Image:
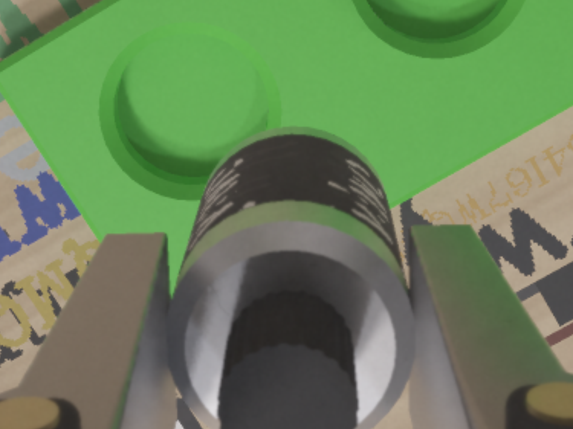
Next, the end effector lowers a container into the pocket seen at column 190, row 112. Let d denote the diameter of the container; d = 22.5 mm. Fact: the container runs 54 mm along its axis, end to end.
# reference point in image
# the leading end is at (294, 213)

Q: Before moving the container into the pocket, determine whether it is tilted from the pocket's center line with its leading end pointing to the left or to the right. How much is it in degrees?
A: Right, 1.4°
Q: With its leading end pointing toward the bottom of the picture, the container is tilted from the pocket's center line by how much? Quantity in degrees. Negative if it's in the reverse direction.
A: -0.1
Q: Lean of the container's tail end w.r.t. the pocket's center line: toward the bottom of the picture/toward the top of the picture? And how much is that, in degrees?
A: Down, 0.1°
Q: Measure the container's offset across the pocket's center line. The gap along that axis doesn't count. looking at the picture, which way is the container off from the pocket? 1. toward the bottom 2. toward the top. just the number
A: 1
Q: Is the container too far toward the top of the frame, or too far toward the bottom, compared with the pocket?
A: Too far toward the bottom
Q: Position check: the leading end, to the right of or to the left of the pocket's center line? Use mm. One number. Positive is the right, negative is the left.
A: +15
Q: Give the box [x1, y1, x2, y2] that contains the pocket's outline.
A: [112, 35, 268, 187]
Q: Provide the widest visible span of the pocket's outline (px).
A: 157 px
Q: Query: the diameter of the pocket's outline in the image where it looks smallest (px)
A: 151 px
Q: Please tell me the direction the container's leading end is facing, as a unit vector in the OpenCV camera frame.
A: [0.01, -0.23, 0.97]
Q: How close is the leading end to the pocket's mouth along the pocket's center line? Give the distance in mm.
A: Unclear when looking along the axis: probably 26 to 47 mm. A look from the side would help.
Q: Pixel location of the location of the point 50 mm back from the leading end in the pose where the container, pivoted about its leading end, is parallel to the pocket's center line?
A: (303, 389)
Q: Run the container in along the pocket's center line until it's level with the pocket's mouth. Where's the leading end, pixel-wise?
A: (291, 134)
